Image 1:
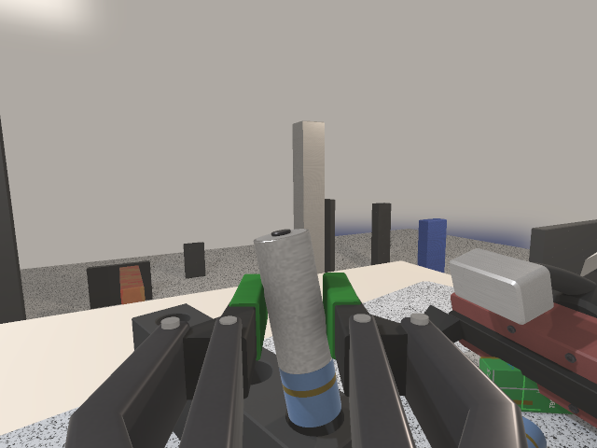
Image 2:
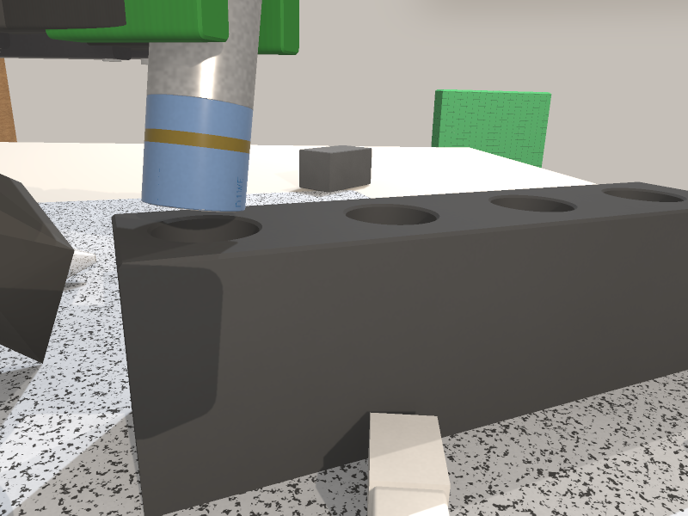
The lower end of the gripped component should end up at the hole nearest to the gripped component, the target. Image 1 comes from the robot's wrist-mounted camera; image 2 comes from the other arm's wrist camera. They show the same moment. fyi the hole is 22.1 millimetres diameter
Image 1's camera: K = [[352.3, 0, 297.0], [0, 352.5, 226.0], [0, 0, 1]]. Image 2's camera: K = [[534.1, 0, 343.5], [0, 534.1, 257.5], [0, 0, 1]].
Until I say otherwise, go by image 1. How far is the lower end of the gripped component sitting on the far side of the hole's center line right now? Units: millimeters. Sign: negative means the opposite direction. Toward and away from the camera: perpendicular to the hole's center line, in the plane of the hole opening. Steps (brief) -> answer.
Image 1: bottom at (314,409), hole at (314,415)
Image 2: bottom at (194,206), hole at (206,227)
Let g be the gap along the axis, d the offset away from image 1's camera, and s the offset to the right in image 1
s ≈ 0.1 mm
In image 1 it looks 1.9 mm out along the axis: 0.81 g + 0.59 d = 1.9
In image 2 it looks 4.5 mm out along the axis: 0.97 g - 0.14 d - 0.2 s = 4.5
Solving: g = 4.3 mm, d = -2.7 mm
Answer: -2.7
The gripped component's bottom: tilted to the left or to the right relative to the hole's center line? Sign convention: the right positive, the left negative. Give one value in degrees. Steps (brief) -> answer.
Bottom at (314,409)
50 mm back along its center line: (291,286)
If it were straight, that would be at (314,285)
The difference has a component of 23.0 px to the left
At about 2.69 px/mm, that's 23.0 / 2.69 = 8.6 mm
Its top leans asin(8.6 / 50) = 10° that way, so its bottom points to the right
Answer: 10
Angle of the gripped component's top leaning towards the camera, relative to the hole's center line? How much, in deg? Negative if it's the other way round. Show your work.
If it were straight, the gripped component would be seen about 54° from end-on
It's seen about 56° from end-on
Its top leans 56 - 54 = 2° further from the camera, so its bottom points nearer to the camera
Answer: -2
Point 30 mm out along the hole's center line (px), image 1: (314,344)
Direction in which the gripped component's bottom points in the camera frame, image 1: [0.18, 0.98, 0.11]
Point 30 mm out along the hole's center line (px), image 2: (198,77)
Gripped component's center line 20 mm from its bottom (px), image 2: (200,108)
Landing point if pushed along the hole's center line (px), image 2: (195,226)
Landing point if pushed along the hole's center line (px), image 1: (315,419)
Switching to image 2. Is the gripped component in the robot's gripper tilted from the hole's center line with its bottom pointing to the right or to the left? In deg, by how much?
7° left
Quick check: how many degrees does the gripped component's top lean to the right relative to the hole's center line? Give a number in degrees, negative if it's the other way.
7
